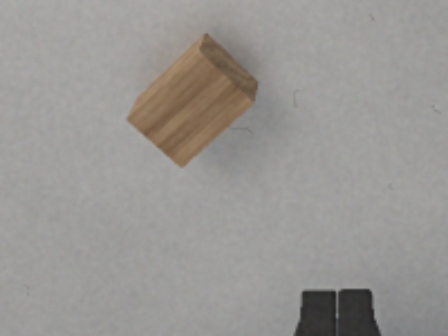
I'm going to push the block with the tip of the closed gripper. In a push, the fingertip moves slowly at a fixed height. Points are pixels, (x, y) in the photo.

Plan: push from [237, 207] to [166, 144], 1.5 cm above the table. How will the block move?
It slides, and turns clockwise by about 35° (seen from above).
